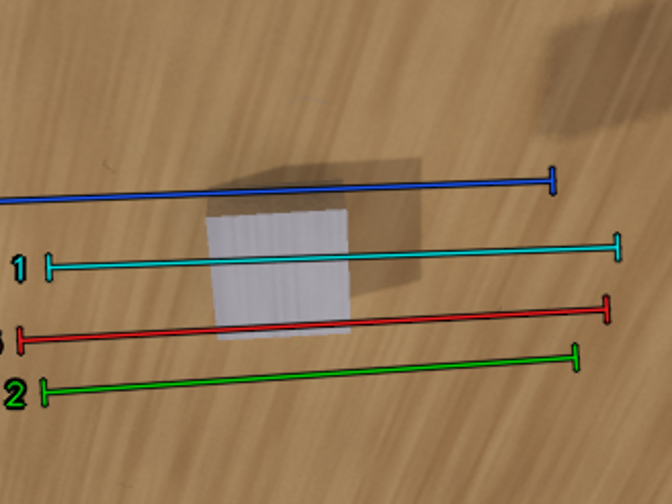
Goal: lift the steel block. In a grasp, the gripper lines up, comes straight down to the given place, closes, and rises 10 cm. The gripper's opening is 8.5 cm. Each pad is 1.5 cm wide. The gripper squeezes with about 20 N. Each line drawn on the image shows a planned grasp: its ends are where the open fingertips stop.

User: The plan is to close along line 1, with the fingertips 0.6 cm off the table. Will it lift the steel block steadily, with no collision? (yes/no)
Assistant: yes
